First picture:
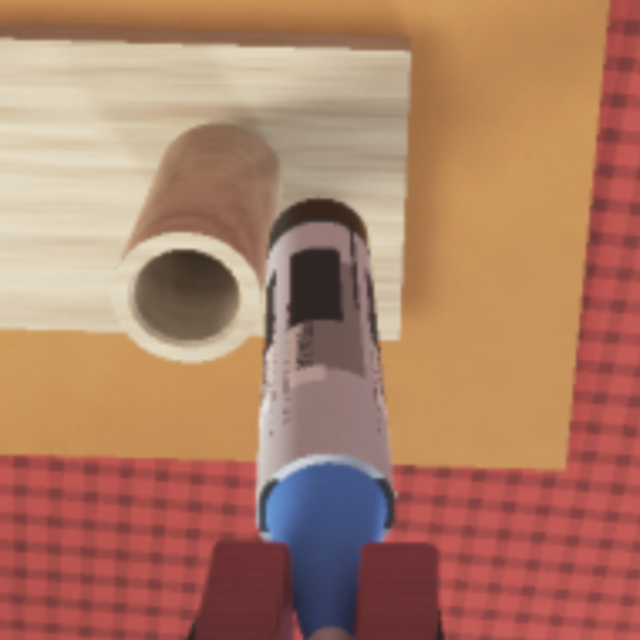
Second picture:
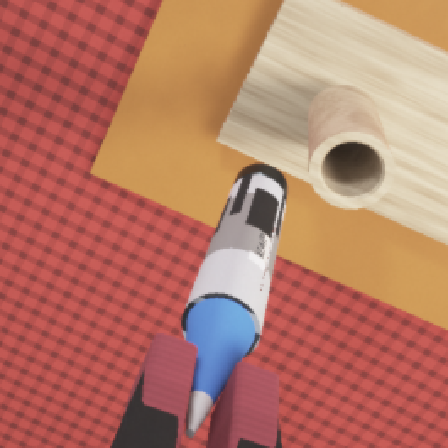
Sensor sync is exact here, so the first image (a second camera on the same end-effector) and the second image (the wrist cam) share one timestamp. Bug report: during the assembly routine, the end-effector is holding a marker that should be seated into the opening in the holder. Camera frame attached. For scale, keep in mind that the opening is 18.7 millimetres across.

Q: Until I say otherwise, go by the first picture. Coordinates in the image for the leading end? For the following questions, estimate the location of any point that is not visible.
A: (318,239)
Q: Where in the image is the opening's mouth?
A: (186,298)
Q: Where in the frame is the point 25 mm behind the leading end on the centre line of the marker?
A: (321,328)
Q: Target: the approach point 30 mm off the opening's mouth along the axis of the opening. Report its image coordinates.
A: (152,414)
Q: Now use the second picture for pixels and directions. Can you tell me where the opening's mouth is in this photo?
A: (351,171)
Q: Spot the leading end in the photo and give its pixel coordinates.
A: (261,186)
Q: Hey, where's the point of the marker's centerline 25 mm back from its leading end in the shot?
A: (248,231)
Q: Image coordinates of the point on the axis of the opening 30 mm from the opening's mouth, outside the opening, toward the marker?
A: (361,226)
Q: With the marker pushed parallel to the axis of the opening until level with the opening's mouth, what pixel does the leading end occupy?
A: (262,180)
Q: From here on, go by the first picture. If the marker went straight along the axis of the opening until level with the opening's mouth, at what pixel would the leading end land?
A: (320,225)
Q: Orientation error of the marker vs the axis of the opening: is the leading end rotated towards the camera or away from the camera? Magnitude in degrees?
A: 1 deg away
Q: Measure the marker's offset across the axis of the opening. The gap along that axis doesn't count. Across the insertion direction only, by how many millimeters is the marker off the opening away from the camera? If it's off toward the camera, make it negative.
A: -19.1 mm
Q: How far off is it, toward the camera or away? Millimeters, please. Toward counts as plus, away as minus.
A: +19.1 mm
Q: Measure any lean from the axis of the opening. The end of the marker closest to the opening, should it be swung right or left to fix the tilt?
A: It should be swung right.
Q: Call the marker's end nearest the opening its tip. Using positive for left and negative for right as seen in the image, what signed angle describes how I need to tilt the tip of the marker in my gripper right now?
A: -4°
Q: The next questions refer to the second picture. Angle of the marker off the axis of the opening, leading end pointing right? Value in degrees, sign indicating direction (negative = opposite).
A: +4
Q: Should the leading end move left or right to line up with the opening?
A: right
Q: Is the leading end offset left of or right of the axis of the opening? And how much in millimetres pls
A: 27.5 mm left
